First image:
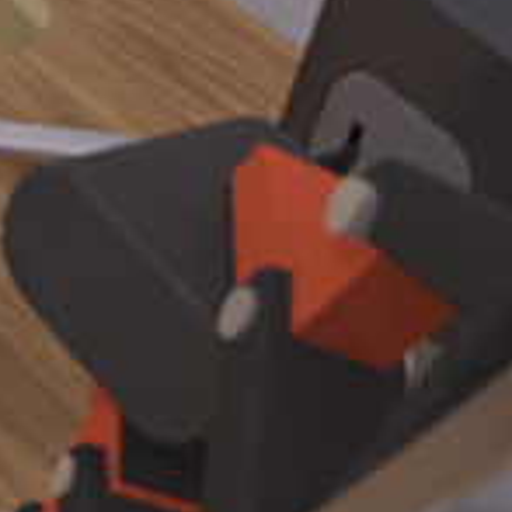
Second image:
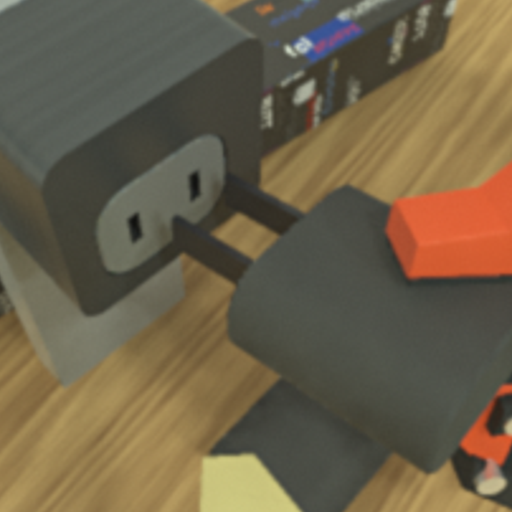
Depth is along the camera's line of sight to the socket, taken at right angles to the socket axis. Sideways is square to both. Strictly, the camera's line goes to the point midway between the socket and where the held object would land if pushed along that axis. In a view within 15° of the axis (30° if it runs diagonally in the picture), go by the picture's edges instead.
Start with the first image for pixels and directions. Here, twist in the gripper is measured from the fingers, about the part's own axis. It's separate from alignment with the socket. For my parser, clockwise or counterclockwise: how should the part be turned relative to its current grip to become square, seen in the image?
clockwise

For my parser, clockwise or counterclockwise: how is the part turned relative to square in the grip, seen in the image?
counterclockwise

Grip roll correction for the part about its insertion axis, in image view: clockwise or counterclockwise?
clockwise

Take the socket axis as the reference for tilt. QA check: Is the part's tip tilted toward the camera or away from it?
The tip is tilted 10° away from the camera.

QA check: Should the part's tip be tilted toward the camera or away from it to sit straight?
The tip should be tilted 10° toward the camera.

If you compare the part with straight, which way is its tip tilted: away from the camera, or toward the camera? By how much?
Away from the camera, 10 degrees

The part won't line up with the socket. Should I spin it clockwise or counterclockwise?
Spin it 7° counterclockwise.

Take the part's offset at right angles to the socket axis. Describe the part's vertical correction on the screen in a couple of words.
Move it up

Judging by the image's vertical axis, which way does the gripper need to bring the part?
Up

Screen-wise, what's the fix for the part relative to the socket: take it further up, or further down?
Take it further up on the screen.

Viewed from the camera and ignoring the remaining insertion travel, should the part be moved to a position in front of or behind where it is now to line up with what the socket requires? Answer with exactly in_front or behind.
behind
